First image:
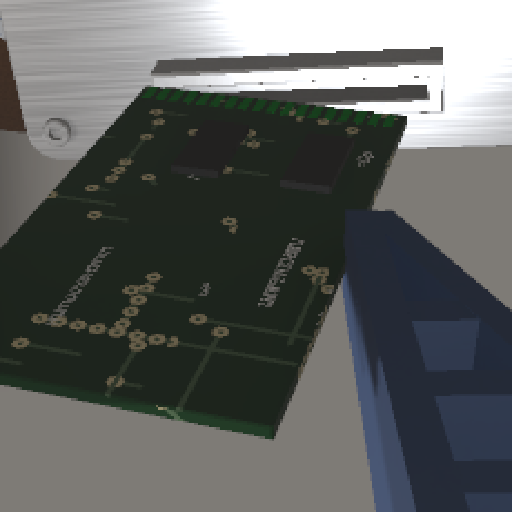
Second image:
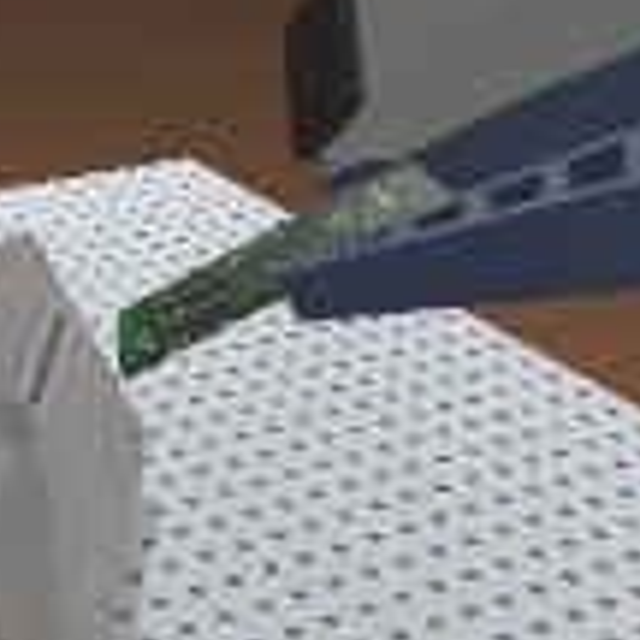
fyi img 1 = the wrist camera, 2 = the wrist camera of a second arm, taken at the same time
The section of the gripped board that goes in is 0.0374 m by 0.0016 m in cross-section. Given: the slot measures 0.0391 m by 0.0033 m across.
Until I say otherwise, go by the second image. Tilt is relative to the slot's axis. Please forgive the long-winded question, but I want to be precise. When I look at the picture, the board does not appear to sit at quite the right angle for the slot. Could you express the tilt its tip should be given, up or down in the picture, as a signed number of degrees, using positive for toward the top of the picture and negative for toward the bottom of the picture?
+6°
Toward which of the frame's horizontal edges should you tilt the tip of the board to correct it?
Toward the top edge
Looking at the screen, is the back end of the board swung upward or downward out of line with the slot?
upward
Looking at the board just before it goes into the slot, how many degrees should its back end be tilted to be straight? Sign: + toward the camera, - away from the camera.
+9°
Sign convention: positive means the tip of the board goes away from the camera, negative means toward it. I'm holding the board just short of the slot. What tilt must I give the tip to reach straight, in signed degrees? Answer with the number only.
9
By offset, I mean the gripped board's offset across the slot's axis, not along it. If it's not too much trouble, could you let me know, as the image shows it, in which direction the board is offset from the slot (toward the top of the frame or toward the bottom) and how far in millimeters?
Toward the bottom of the frame, 3 mm
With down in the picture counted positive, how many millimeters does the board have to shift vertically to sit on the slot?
-3 mm
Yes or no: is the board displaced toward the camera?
No
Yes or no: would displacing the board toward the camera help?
Yes
